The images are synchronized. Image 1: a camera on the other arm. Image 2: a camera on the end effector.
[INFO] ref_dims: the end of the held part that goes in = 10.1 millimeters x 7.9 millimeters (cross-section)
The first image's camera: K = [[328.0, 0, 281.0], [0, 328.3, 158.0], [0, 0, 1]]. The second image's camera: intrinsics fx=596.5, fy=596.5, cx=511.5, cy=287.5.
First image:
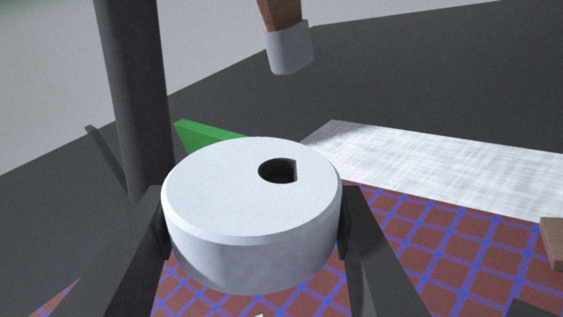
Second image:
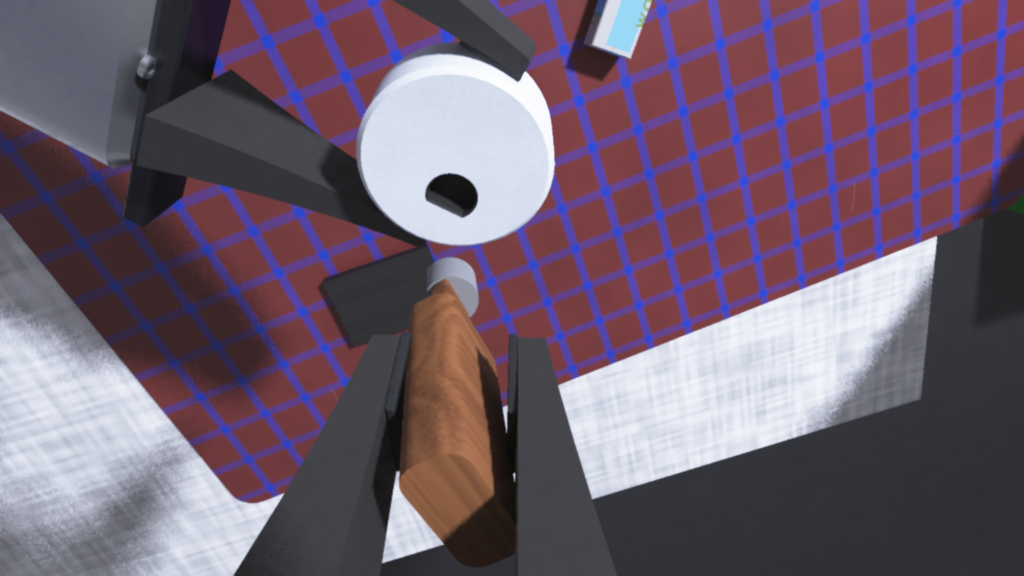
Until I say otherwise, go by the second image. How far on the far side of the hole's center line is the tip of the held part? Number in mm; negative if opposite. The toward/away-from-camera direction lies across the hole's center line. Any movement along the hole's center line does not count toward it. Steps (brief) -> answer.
The second image: tip at (450, 279), hole at (451, 196)
The first image: tip at (294, 67), hole at (281, 170)
Let g be the gap along the axis, d the offset away from the second image's camera, and s the offset to the right in the second image
s ≈ 2.4 mm
In the second image it looks 15.9 mm out along the axis: 0.52 g + 0.86 d - 0.01 s = 15.9
In the first image it looks 22.5 mm out along the axis: 0.84 g + 0.17 d + 0.52 s = 22.5
Solving: g = 24.6 mm, d = 3.7 mm
=> 3.7

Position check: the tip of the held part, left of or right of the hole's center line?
right

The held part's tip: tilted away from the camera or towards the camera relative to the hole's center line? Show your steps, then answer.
If it were straight, the held part would be seen about 39° from end-on
It's seen about 27° from end-on
Its rear end leans 39 - 27 = 12° towards the camera, so its tip points away from the camera
=> away

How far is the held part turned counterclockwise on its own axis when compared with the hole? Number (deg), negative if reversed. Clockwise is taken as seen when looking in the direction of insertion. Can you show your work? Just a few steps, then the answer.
Across its tip, its midline runs from (433, 287) to (467, 271)
Matched to the hole, that would run from (441, 294) to (458, 263)
So it's rolled about 36° clockwise
=> -36

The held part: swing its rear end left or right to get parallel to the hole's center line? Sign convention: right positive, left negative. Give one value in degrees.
-5

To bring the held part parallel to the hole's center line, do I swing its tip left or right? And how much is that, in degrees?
right, 5 degrees
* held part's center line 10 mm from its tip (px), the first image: (284, 19)
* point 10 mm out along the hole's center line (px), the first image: (281, 134)
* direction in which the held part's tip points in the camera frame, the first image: [0.22, 0.84, 0.49]
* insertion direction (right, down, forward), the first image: [0.00, 0.85, 0.52]
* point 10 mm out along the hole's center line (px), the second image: (447, 221)
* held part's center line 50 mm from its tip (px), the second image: (461, 464)
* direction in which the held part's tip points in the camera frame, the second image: [-0.12, -0.47, 0.87]
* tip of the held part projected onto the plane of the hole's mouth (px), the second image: (459, 212)
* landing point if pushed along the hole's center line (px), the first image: (292, 162)

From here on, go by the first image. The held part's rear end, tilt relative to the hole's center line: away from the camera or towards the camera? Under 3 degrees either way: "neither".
neither
